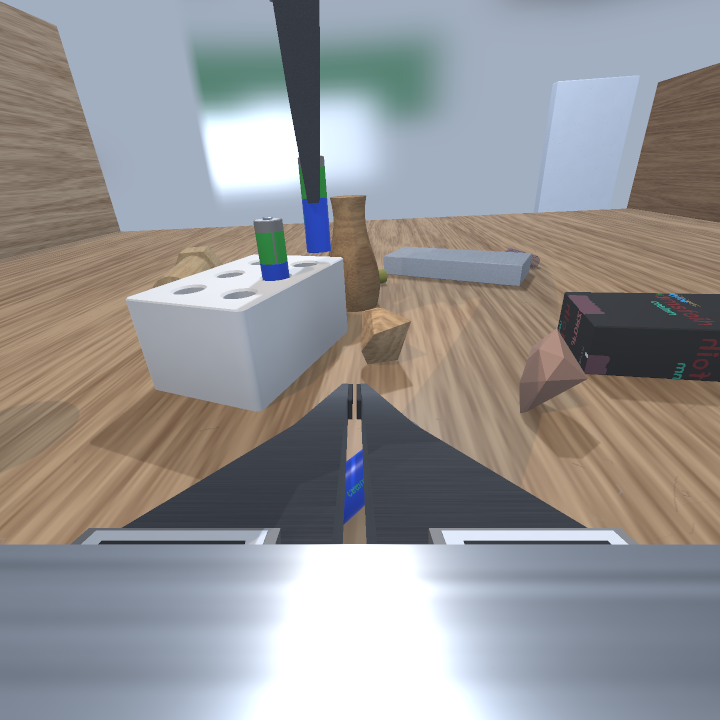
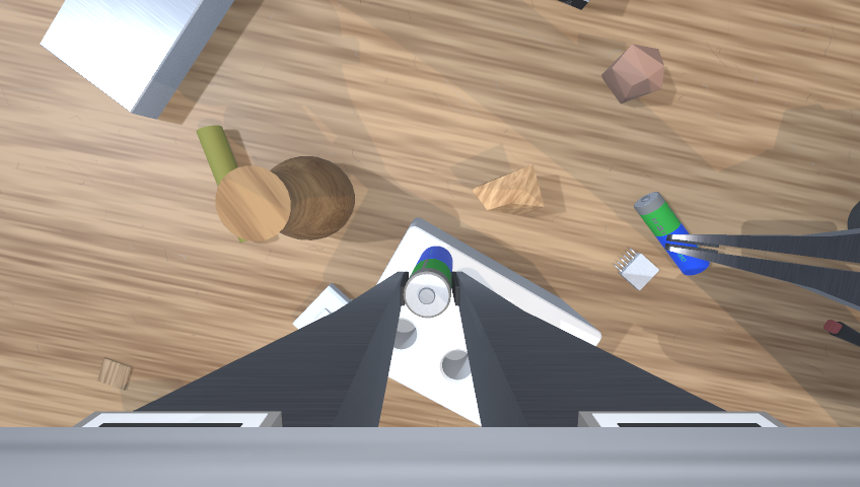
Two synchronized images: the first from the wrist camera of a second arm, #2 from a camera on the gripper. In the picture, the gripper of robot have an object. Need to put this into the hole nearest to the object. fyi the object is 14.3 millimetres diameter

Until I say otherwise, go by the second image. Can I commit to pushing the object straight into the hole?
Not yet. Swing the object's tail end 4° to the right, pivoting on its tip. Shift the object 0.8 mm to the left and 9.3 mm toward the bottom of the picture. Then slide it straight in.
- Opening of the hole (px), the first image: x=304, y=263
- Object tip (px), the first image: x=319, y=251
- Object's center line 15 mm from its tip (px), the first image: x=316, y=224
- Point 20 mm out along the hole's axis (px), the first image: x=300, y=228
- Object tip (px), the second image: x=436, y=262
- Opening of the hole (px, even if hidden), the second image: x=434, y=279
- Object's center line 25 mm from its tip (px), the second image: x=432, y=275
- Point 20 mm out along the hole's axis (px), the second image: x=434, y=291
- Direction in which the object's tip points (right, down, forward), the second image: [0.07, -0.15, 0.99]
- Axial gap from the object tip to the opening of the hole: 6.5 mm
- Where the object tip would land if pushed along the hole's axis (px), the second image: x=436, y=259
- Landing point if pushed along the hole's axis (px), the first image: x=320, y=262
